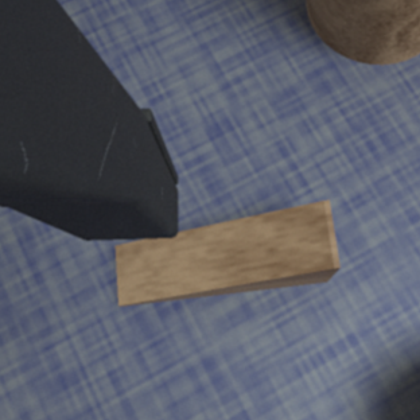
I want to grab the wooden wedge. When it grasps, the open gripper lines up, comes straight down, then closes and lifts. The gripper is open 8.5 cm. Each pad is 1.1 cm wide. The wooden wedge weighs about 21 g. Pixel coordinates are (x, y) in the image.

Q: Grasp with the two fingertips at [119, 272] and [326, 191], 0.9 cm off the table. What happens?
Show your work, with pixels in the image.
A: Way in: clear.
The fingers overlap it by 1.9 cm from their tips.
They meet a corner or a slope.
That's too steep for friction to hold.
Answer: It slips out of the fingers as they lift.
